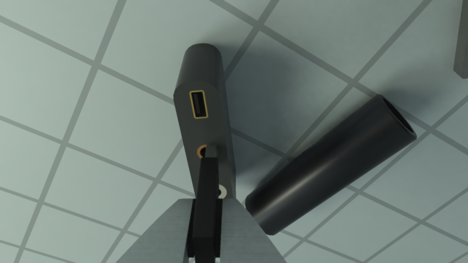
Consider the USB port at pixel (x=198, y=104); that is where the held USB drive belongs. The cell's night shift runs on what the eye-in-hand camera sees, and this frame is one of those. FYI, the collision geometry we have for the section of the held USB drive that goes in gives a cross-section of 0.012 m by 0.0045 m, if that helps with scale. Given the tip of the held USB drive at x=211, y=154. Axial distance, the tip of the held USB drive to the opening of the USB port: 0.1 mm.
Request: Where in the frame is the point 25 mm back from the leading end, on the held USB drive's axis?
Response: x=208, y=195

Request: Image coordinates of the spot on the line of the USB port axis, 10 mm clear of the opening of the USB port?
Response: x=196, y=118

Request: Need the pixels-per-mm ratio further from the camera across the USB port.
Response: 2.1

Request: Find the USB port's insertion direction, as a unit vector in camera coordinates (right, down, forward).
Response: [0.00, -0.60, 0.80]

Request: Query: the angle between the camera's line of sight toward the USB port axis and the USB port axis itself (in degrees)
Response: 33

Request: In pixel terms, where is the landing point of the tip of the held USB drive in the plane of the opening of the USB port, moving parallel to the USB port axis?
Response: x=211, y=154

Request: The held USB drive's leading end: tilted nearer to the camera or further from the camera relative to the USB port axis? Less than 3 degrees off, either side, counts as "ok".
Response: ok

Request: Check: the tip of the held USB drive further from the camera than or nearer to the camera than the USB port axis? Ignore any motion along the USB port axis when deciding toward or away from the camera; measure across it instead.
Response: Further

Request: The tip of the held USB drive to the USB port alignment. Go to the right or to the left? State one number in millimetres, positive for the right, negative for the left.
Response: -7.8

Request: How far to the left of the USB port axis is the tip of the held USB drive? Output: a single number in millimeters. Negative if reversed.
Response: -7.8

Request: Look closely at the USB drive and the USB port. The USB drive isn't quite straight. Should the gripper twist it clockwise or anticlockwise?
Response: anticlockwise

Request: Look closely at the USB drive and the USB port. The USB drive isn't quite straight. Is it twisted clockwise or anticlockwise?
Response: clockwise

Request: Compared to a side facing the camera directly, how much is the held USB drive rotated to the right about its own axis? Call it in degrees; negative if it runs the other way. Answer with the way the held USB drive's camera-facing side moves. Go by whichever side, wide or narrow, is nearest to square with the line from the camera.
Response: -6
